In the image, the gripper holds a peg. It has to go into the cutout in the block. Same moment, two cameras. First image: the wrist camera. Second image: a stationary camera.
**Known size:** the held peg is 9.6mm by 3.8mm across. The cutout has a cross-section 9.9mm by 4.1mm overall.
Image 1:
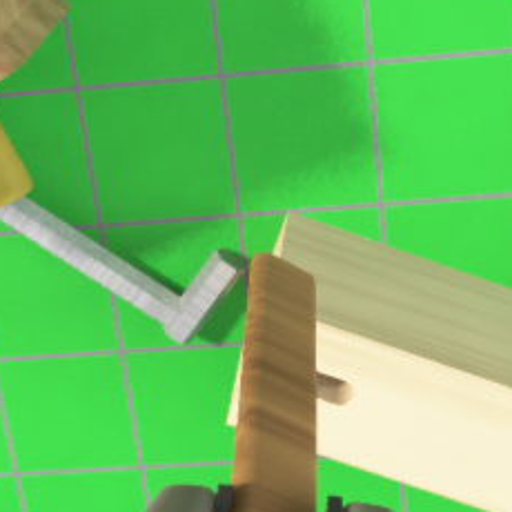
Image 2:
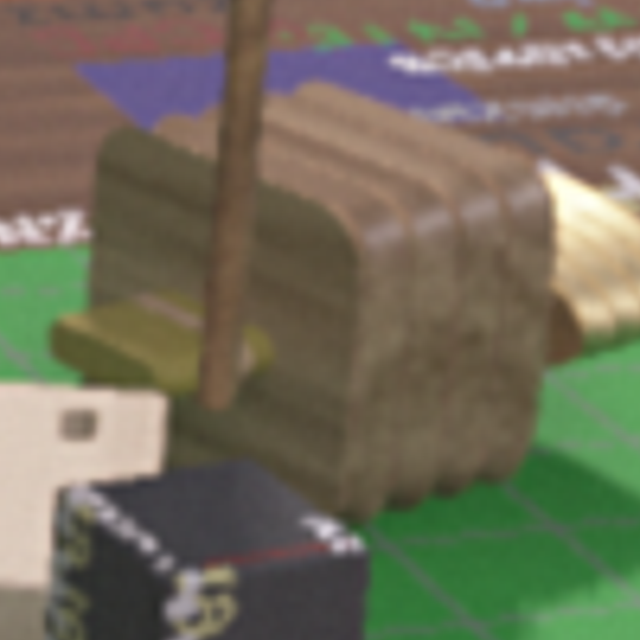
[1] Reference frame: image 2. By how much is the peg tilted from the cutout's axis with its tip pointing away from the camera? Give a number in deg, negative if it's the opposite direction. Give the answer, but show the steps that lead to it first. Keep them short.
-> Tip at [217, 394]
30 mm back along its center line: [238, 148]
If it were straight, that would be at [238, 142]
The difference has a component of 4.8 px toward the camera
At about 2.99 px/mm, that's 4.8 / 2.99 = 1.6 mm
Its back end leans asin(1.6 / 30) = 3° that way, so its tip points away from the camera
Answer: 3
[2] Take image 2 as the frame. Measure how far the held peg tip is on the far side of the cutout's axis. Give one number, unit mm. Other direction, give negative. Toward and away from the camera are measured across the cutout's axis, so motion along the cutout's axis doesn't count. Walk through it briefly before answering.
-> Image 2: tip at [217, 394], cutout at [78, 424]
Image 1: tip at [283, 272], cutout at [320, 386]
Let g be the gap along the axis, d the offset away from image 2's camera, and s the offset to the right in image 2
s ≈ 15.1 mm
In image 2 it looks 4.3 mm out along the axis: 0.92 g + 0.39 d - 0.01 s = 4.3
In image 1 it looks -6.5 mm across the axis (right is positive): -0.97 d + 0.24 s = -6.5
Solving: g = 0.4 mm, d = 10.4 mm
Answer: 10.4
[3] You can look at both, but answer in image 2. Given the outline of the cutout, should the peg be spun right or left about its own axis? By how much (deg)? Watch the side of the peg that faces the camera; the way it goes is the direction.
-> Right, 10 degrees
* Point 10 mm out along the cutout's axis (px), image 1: [316, 420]
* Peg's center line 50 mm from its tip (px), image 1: [275, 462]
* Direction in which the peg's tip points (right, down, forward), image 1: [0.03, -0.48, 0.88]
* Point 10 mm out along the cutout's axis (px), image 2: [84, 340]
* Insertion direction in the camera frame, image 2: [-0.01, 0.92, 0.39]
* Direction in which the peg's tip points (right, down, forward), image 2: [0.00, 0.90, 0.43]
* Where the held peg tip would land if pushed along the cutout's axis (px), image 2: [217, 397]
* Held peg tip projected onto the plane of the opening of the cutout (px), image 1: [283, 271]
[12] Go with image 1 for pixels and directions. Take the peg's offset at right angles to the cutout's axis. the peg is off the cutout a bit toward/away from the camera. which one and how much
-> toward, 16.9 mm
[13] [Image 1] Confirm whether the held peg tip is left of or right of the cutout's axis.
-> Left
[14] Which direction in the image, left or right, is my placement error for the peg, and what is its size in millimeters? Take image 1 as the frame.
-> Left, 7.2 mm
